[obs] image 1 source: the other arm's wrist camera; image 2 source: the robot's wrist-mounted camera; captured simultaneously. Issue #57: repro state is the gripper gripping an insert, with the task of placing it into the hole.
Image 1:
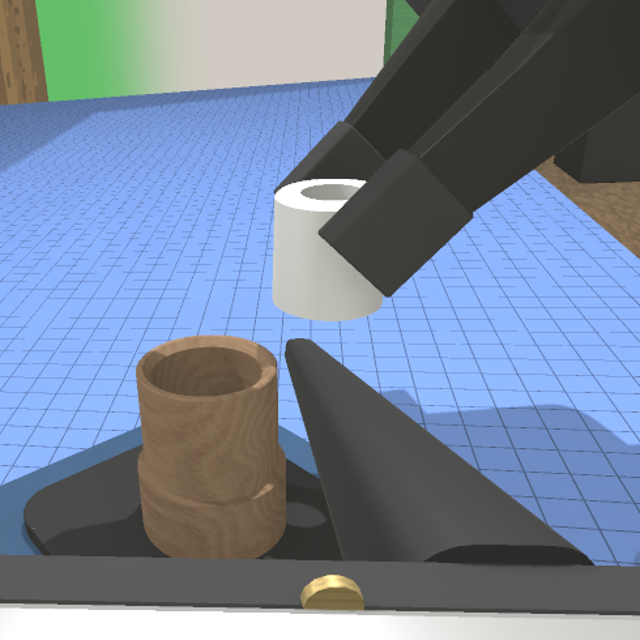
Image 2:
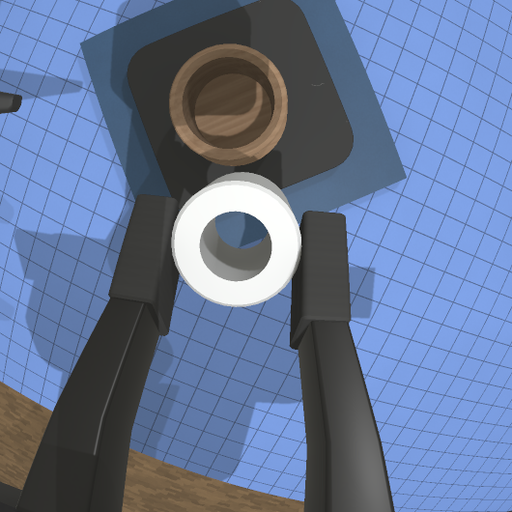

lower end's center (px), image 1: (326, 298)
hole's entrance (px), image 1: (205, 364)
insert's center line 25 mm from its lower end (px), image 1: (332, 199)
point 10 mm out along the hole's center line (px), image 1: (203, 326)
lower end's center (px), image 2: (242, 222)
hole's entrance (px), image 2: (227, 101)
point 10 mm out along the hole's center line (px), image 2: (225, 96)
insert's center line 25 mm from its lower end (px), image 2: (236, 244)
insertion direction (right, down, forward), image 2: [-0.04, -0.03, 1.00]
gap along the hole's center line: 10.0 mm
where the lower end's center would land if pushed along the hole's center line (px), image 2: (243, 216)
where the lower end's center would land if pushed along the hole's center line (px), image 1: (325, 335)

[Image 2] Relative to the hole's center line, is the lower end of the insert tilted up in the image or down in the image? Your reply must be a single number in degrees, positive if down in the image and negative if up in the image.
-1

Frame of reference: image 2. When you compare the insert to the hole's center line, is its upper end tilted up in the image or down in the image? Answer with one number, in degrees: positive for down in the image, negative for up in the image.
1

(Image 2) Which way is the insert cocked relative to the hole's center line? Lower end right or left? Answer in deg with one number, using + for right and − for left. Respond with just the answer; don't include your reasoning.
1

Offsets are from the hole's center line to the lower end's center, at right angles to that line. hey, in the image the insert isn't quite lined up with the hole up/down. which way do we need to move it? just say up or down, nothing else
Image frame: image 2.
up

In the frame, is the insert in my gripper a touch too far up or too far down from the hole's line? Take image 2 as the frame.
down

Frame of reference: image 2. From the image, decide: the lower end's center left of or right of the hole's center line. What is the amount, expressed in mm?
right, 4.5 mm
